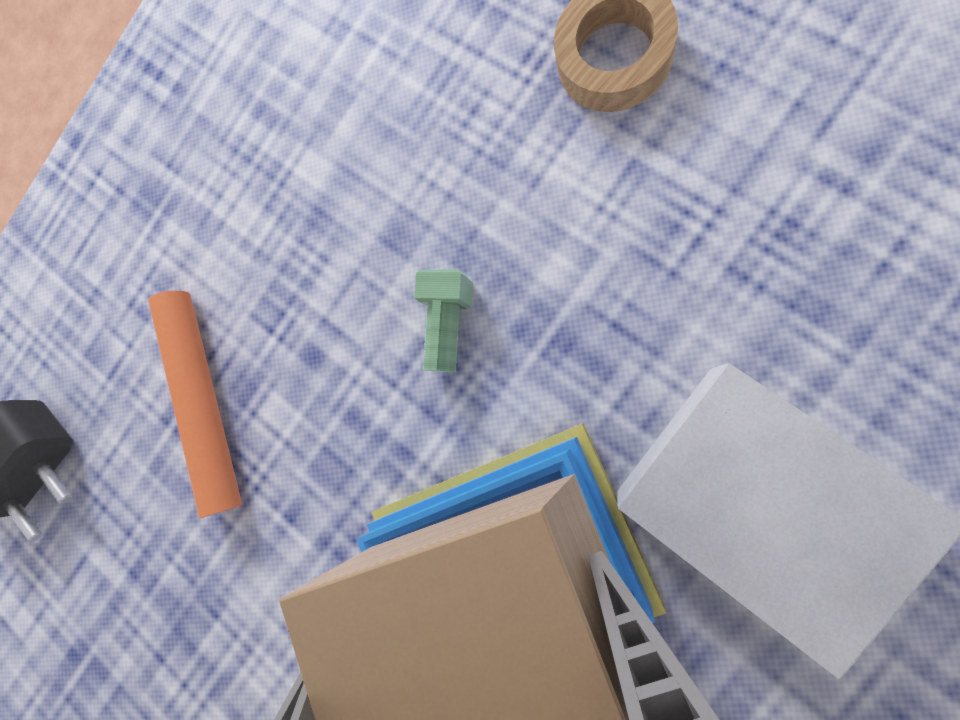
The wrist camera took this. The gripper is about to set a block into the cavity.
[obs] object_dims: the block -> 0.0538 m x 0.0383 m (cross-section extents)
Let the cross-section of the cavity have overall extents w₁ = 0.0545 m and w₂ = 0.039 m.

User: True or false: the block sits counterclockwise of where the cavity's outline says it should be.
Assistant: False.
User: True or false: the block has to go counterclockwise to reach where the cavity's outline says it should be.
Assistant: True.
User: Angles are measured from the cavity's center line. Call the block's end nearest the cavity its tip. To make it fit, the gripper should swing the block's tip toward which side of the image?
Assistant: Left
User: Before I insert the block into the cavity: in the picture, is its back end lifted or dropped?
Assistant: Dropped
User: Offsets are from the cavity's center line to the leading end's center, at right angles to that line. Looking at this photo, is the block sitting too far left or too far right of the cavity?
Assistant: It's sitting too far right.
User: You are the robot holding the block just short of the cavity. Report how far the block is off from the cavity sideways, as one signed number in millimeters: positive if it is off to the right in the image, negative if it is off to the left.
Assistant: +5 mm
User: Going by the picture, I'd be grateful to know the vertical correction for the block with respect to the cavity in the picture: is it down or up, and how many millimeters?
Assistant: Down, 3 mm
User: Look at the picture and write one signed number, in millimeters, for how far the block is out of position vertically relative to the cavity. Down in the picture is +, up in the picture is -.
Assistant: -3 mm
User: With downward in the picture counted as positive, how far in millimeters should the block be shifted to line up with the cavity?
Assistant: +3 mm
